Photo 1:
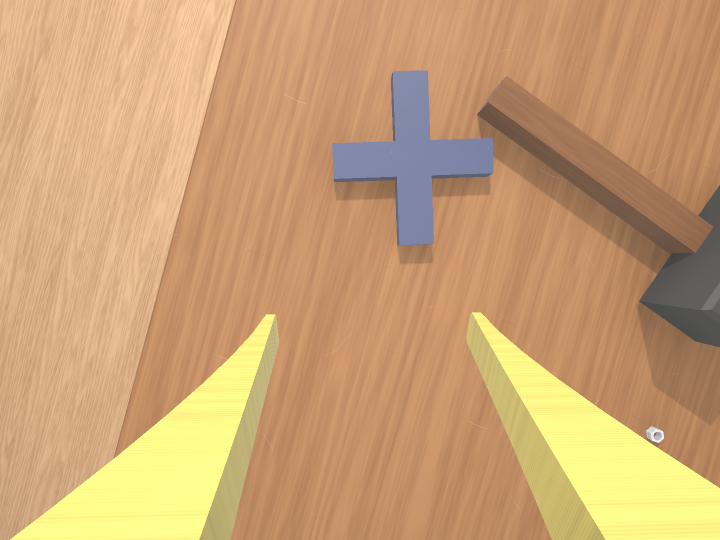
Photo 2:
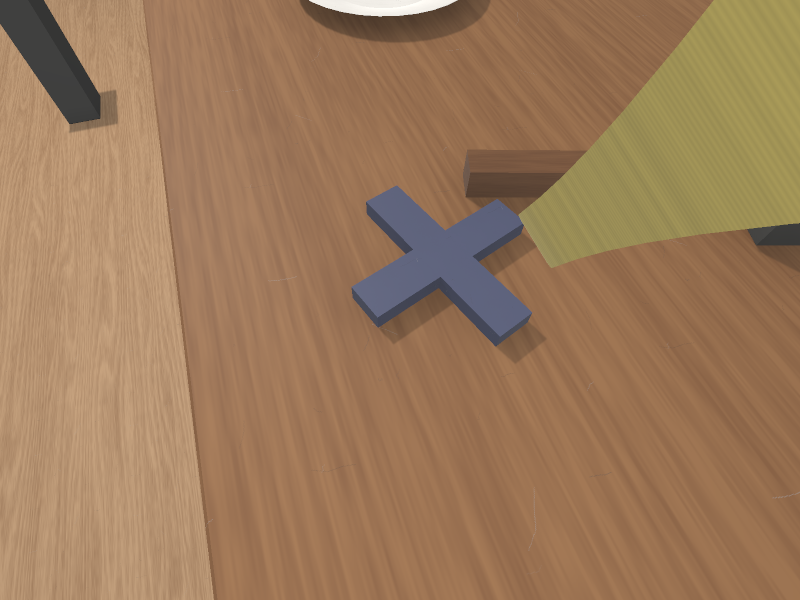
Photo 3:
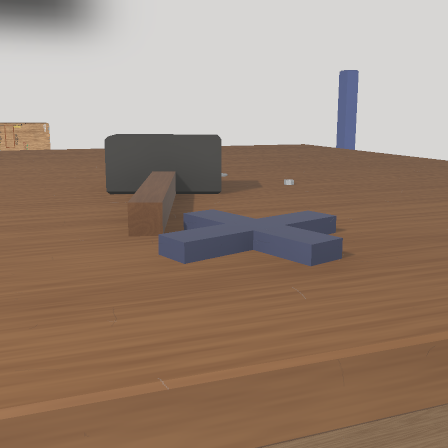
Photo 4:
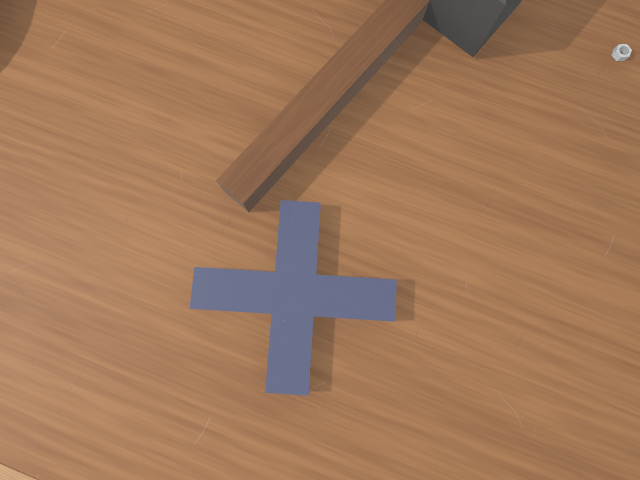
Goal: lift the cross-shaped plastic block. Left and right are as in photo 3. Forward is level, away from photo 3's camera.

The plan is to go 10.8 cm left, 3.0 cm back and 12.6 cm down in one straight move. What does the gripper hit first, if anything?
Nothing
